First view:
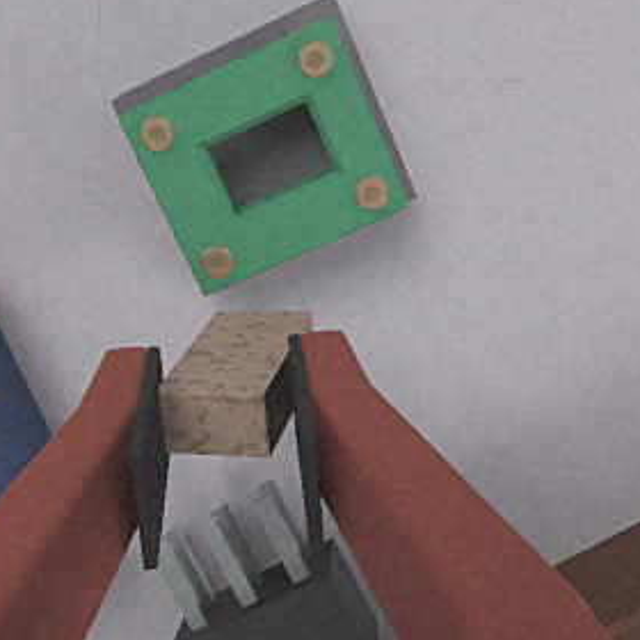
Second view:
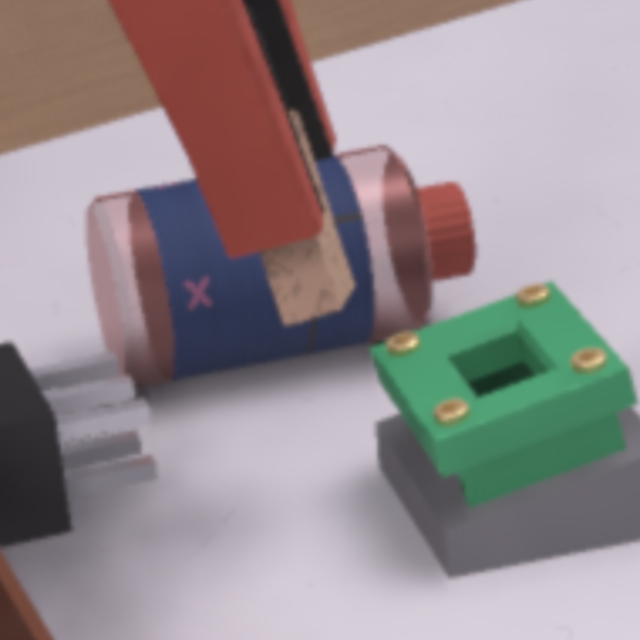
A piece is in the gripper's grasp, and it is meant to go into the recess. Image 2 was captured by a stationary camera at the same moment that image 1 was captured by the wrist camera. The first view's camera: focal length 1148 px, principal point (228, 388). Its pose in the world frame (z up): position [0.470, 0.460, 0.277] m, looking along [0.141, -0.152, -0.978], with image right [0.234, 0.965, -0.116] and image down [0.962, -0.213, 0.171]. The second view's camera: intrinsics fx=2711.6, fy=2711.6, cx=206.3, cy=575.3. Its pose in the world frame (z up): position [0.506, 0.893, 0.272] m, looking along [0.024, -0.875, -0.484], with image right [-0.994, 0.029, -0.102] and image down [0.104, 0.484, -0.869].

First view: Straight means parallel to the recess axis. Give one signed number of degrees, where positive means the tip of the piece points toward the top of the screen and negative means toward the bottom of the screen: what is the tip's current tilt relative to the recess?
6

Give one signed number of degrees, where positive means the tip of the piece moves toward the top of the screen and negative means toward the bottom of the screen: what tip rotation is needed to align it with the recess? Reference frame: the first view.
-6

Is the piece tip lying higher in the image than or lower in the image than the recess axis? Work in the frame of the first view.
Lower

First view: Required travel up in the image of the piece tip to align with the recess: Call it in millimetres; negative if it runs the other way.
29

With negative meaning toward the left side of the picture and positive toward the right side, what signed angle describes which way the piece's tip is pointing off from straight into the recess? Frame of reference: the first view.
+14°

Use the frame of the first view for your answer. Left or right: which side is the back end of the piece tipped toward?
Left

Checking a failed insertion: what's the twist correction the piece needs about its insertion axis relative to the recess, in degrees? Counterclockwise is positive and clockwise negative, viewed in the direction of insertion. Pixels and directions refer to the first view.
20°

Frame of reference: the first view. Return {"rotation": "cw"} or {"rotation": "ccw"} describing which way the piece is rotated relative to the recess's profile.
{"rotation": "cw"}
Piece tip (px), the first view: (267, 338)
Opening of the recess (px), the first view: (270, 160)
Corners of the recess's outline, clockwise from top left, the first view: (204, 149), (306, 102), (336, 171), (236, 217)
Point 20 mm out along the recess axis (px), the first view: (270, 179)
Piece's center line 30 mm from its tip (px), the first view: (220, 411)
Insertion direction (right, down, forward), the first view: [0.04, -0.34, 0.94]
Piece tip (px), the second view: (320, 306)
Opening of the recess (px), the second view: (496, 359)
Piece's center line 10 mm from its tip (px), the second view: (303, 255)
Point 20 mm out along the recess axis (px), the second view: (470, 262)
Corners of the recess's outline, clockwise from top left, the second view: (444, 350), (514, 324), (549, 367), (477, 394)
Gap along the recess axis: 16 mm
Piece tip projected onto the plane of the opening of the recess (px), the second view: (343, 382)
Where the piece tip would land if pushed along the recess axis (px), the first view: (267, 313)

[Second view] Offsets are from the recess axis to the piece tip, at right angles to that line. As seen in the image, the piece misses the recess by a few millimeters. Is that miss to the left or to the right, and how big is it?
To the left, 28 mm

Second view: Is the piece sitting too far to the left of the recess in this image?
Yes

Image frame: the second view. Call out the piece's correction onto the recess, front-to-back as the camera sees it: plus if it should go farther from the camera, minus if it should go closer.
-8 mm
